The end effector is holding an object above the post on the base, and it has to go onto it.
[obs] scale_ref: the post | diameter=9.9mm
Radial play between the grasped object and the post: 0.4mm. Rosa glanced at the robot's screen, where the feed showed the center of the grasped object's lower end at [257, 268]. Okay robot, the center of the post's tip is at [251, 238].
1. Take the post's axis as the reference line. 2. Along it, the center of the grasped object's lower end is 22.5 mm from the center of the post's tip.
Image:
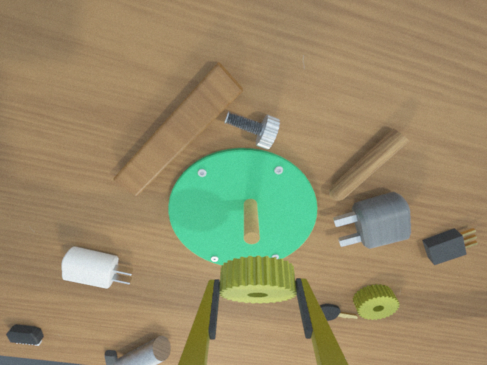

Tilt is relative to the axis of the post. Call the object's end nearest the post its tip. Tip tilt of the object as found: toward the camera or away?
As found, the tip is tilted 21° toward the camera.

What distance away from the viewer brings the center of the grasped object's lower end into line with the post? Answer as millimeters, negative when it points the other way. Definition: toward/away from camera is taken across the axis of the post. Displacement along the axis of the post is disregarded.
-0.7

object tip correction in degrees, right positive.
-2

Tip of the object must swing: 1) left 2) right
1

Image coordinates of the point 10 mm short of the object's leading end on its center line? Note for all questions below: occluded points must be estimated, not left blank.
[257, 288]

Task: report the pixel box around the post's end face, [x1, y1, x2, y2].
[243, 232, 259, 244]

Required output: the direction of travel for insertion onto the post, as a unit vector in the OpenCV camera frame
[0.00, -0.52, 0.85]

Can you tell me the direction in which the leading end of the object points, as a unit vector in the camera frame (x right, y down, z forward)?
[0.01, -0.80, 0.60]

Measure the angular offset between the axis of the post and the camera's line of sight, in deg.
44

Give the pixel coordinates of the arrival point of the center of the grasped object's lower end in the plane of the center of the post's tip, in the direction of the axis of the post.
[255, 239]

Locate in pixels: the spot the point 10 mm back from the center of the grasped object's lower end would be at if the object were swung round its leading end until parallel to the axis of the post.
[258, 285]
